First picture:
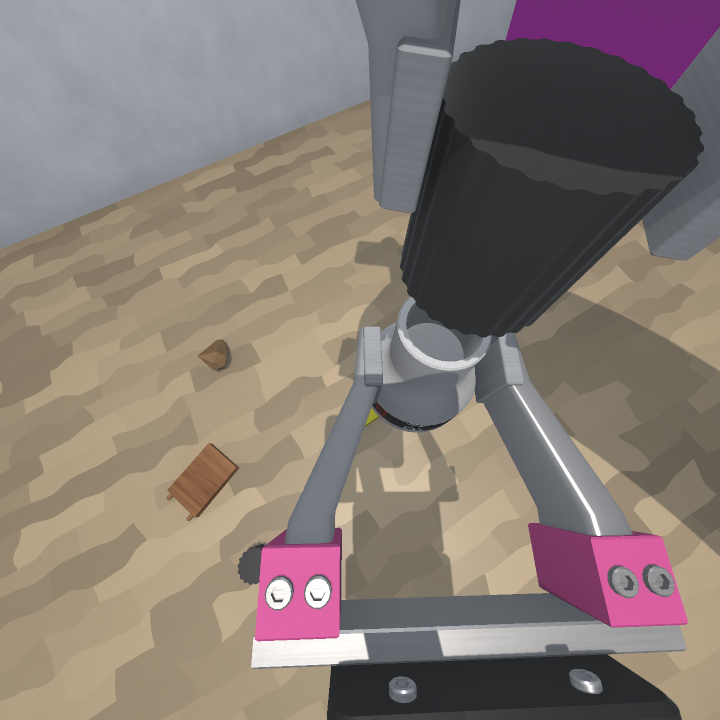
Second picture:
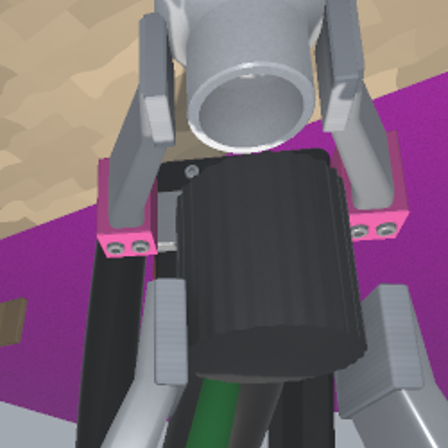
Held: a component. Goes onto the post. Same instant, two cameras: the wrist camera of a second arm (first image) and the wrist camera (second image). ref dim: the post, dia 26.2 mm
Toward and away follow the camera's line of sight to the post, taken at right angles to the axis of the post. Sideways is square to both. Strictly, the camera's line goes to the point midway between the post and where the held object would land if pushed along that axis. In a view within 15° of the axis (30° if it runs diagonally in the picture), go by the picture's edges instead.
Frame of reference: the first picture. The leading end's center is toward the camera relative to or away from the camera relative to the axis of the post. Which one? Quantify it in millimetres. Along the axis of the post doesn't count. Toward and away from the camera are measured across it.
away, 0.6 mm
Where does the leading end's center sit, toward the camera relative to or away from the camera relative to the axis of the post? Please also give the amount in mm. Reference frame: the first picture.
away, 0.6 mm
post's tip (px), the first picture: (445, 325)
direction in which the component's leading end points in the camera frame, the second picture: [0.00, -0.94, 0.35]
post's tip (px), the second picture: (250, 114)
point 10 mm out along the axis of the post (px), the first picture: (456, 305)
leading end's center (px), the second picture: (258, 204)
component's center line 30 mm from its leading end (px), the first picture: (561, 116)
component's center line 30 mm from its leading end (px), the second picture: (269, 350)
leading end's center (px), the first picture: (474, 271)
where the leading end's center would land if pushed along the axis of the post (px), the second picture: (251, 112)
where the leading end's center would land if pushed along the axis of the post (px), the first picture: (445, 324)
